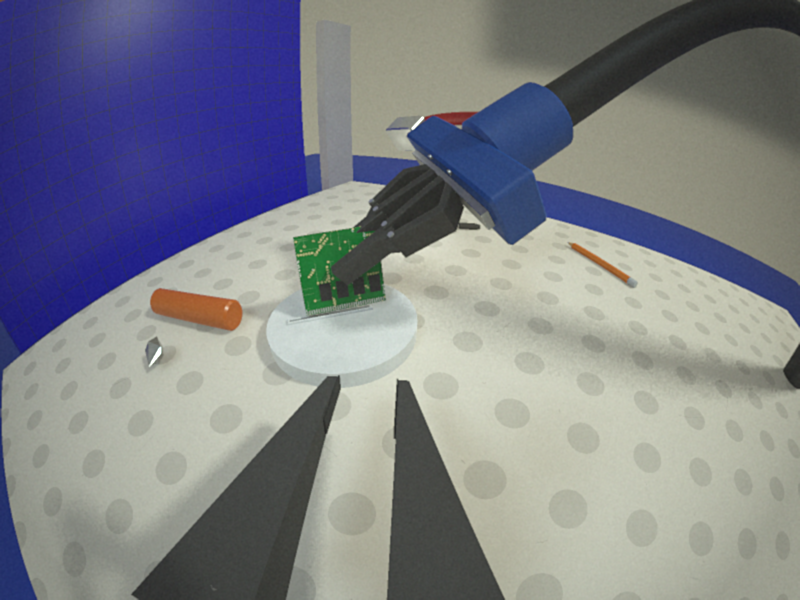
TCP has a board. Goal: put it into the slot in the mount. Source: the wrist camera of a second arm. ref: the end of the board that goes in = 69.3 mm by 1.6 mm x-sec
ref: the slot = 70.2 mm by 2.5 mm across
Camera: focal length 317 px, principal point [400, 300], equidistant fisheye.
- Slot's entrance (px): [329, 313]
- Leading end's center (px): [346, 307]
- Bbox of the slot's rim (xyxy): [289, 305, 369, 321]
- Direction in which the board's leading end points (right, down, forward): [0.10, 0.95, 0.30]
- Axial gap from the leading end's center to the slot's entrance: 2.9 mm
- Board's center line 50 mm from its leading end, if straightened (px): [341, 254]
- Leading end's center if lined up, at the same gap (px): [329, 310]
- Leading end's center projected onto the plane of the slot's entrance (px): [347, 310]
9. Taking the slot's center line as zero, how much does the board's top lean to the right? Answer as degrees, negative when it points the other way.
-2.3
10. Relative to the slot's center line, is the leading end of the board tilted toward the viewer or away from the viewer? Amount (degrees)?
Toward, 18.0°
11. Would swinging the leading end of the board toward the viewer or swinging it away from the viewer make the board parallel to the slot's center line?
Away
